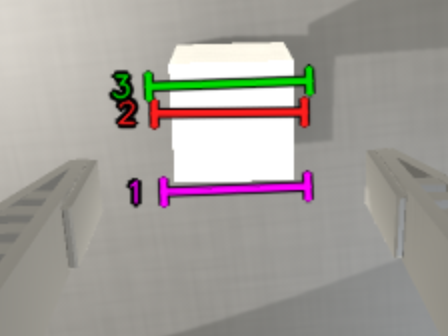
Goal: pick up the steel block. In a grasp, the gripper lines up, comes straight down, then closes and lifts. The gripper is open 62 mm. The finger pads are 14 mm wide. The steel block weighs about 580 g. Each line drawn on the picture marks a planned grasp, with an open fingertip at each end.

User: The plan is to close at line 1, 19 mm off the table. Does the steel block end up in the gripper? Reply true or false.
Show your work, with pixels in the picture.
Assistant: Open fingertips: (163, 191) and (307, 186)
Way in: clear.
Between the pads: nothing. They close 4 mm to the side of it.
Answer: false
